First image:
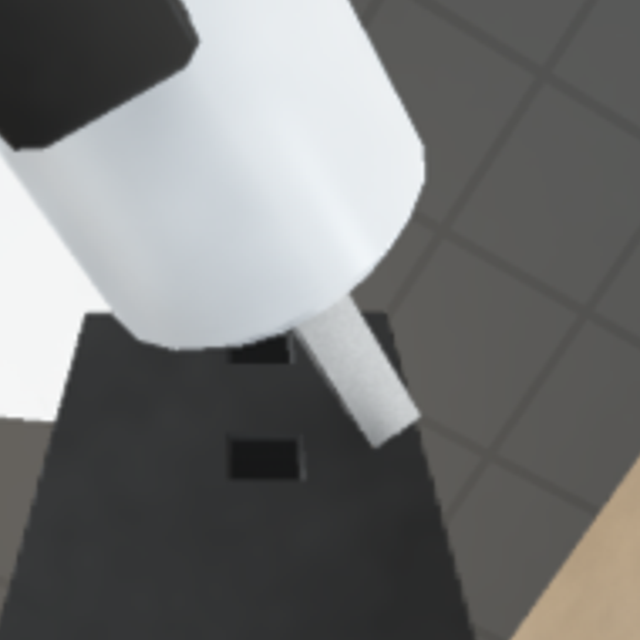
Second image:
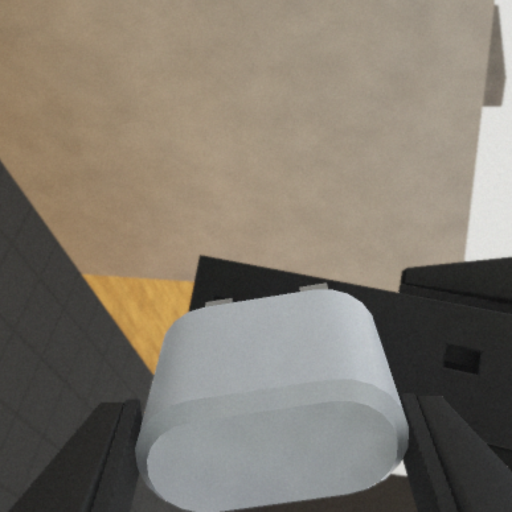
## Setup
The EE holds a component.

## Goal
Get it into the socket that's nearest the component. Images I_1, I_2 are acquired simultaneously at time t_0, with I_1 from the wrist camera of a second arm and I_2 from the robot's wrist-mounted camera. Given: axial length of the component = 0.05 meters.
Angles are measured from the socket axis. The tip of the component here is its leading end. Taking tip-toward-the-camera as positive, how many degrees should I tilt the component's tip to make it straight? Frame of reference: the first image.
22 degrees
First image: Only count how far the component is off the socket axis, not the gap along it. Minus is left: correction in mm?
-5 mm
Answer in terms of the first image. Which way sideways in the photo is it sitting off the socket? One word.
right
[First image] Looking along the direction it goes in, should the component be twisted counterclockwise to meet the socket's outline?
No.
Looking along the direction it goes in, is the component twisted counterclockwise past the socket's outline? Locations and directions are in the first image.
Yes.
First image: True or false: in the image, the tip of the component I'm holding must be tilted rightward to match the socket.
False
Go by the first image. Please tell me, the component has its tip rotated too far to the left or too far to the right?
Too far to the right.
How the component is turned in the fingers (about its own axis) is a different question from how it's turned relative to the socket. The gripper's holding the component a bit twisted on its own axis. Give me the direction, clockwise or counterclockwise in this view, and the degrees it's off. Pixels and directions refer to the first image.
Counterclockwise, 9°
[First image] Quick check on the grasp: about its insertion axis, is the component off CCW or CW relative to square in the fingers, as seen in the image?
CCW
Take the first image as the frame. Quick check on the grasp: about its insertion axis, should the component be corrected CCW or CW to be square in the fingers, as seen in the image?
CW
